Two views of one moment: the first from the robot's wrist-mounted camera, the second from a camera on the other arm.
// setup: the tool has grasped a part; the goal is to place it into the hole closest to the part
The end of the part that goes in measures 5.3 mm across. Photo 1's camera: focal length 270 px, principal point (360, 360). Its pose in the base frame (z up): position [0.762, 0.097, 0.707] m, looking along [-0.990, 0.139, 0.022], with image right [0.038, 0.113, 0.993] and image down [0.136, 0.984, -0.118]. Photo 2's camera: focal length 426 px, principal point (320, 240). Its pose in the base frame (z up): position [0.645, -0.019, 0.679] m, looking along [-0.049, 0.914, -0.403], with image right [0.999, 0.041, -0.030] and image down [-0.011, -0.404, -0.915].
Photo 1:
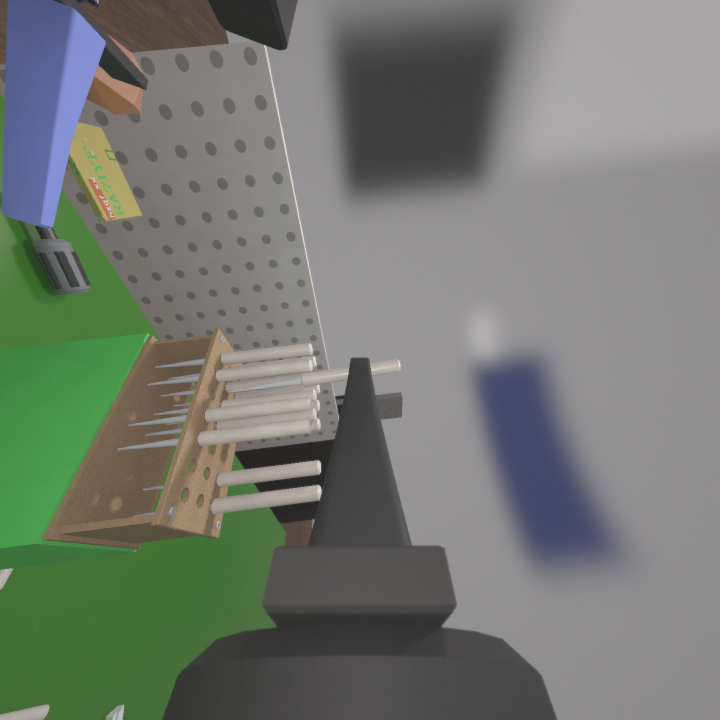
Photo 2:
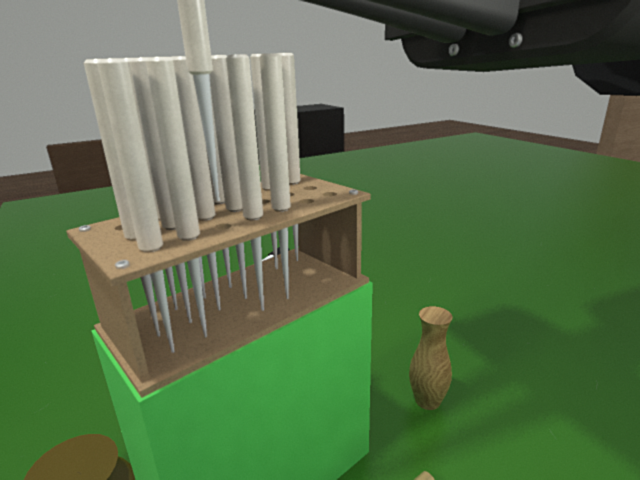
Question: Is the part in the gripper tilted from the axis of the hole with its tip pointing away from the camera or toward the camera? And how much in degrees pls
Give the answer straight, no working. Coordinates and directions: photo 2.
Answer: 2° away
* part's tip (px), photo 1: (230, 391)
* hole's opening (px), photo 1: (212, 395)
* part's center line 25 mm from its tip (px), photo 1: (271, 385)
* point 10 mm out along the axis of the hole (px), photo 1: (229, 393)
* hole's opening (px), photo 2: (222, 226)
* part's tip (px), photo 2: (218, 200)
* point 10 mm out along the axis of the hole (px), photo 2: (219, 201)
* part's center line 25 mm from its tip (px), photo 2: (208, 132)
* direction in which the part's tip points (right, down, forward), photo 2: [0.02, 0.90, 0.44]
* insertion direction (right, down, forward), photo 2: [0.03, 0.91, 0.40]
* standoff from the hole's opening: 10.6 mm
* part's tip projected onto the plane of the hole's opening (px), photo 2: (221, 227)
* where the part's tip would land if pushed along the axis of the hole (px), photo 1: (212, 393)
